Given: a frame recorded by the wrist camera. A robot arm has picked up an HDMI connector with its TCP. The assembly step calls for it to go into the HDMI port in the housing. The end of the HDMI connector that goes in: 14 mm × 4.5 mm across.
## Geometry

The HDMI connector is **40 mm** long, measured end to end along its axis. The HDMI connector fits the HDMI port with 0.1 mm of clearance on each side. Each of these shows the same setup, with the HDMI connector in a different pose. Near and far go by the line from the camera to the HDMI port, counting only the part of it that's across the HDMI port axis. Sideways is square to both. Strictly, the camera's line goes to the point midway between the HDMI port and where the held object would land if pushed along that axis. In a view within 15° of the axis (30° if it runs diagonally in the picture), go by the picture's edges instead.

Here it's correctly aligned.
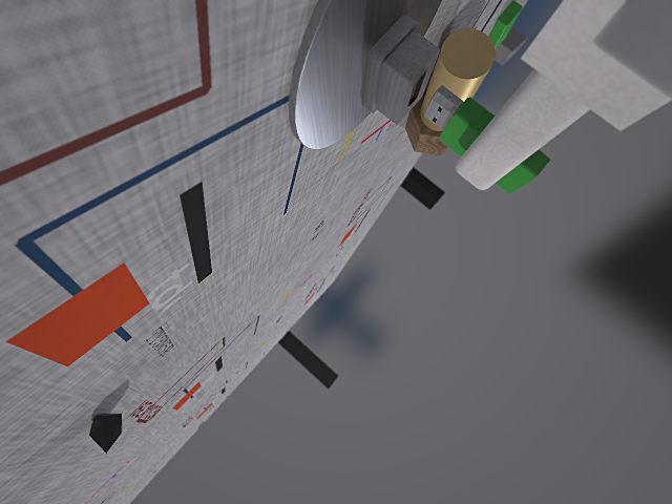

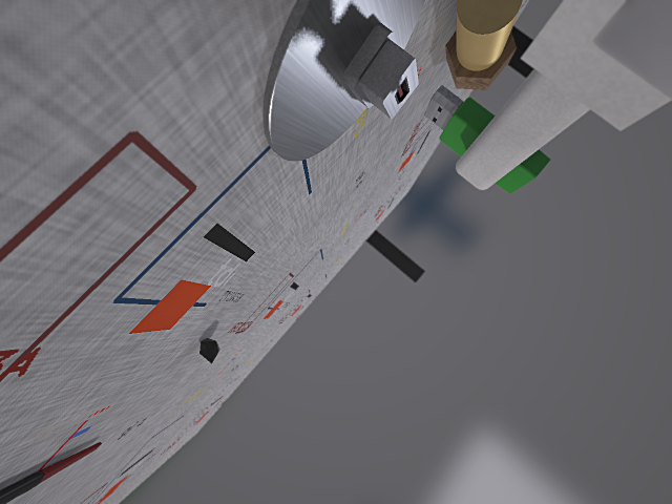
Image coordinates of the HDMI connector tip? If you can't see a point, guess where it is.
(431, 102)
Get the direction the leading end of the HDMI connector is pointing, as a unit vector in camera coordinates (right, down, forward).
[-0.76, -0.65, 0.10]
